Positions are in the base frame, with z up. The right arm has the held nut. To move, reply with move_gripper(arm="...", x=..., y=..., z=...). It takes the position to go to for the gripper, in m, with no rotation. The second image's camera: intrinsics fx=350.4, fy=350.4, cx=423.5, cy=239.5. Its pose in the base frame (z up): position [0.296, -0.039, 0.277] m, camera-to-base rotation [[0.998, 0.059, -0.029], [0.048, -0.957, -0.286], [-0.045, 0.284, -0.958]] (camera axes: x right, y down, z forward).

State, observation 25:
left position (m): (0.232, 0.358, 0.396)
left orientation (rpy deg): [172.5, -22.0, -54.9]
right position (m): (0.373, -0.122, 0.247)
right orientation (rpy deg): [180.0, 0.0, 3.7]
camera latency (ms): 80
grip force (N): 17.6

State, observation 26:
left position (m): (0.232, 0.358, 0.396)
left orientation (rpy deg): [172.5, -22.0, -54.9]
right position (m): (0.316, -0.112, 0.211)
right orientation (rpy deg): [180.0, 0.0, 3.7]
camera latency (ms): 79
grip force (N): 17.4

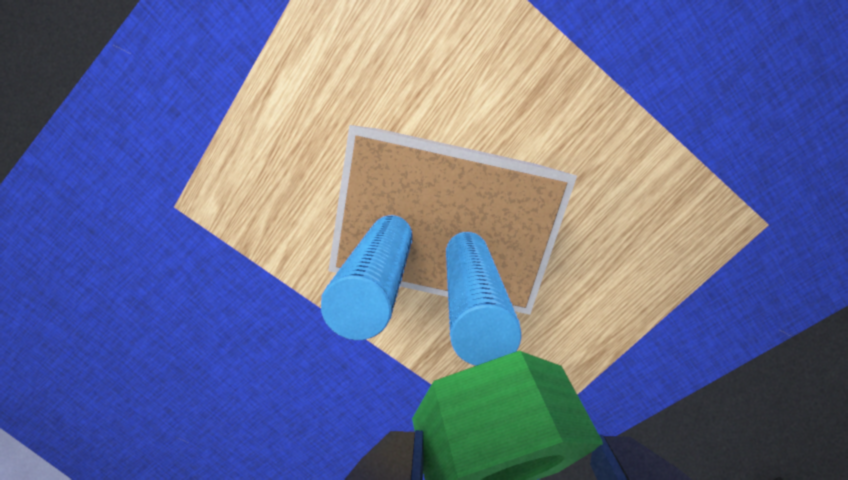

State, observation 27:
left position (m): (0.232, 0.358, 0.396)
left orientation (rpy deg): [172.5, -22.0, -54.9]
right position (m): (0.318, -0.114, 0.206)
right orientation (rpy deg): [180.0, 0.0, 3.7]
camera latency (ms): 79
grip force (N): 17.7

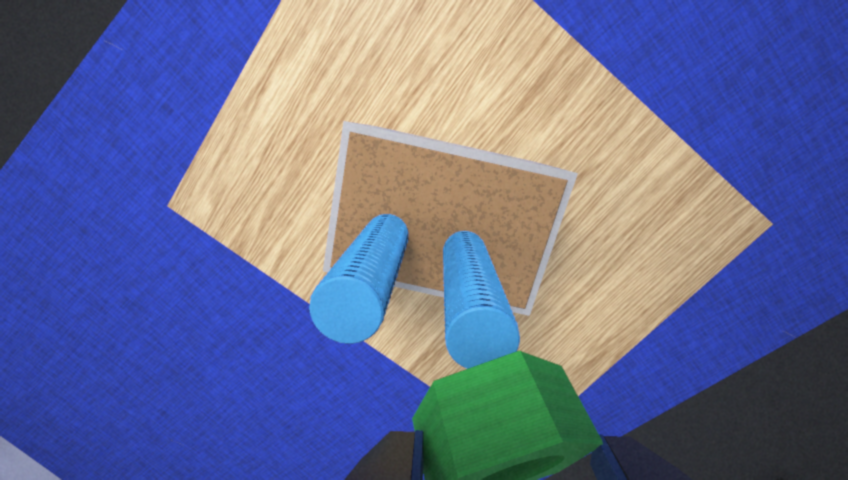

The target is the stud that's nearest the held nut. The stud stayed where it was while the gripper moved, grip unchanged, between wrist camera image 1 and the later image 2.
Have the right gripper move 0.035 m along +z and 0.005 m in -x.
move_gripper(arm="right", x=0.313, y=-0.114, z=0.241)
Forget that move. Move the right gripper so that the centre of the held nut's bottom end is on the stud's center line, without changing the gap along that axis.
move_gripper(arm="right", x=0.318, y=-0.106, z=0.206)
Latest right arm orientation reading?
[180.0, 0.0, 3.7]
